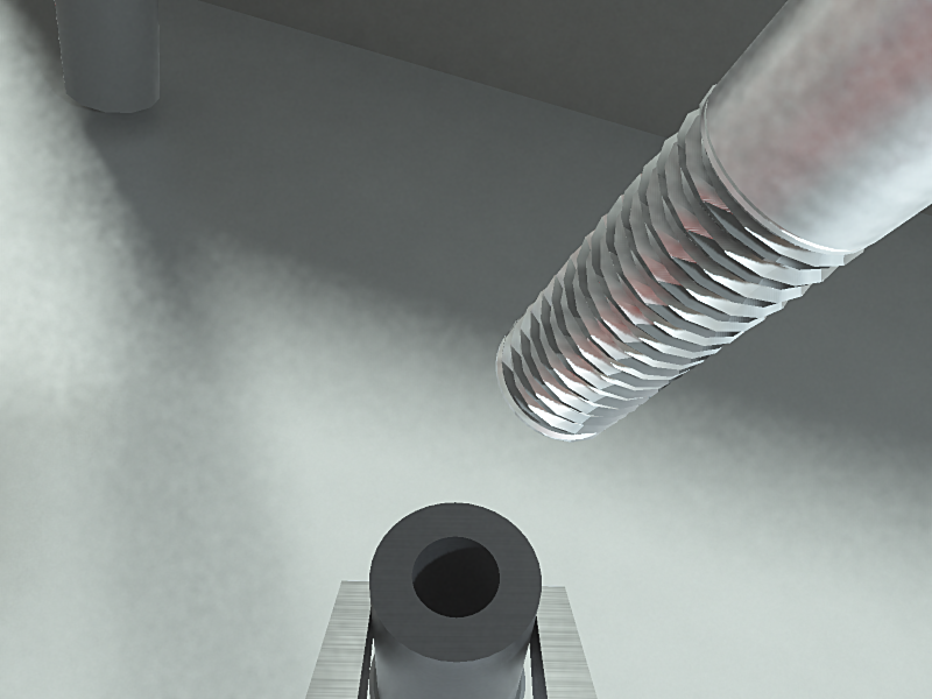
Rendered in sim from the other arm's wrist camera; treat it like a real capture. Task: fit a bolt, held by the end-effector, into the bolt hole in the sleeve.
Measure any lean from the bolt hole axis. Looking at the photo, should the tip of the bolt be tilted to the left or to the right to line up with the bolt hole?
To the right.

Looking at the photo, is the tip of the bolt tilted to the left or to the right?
To the left.

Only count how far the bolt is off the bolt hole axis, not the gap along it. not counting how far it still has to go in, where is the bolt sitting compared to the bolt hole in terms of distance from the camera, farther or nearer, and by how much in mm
nearer, 8.4 mm

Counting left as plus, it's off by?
-7.9 mm

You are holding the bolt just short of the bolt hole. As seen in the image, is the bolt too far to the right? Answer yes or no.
Yes

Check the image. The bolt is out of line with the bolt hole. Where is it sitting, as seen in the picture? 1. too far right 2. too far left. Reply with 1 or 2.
1

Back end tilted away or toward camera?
toward
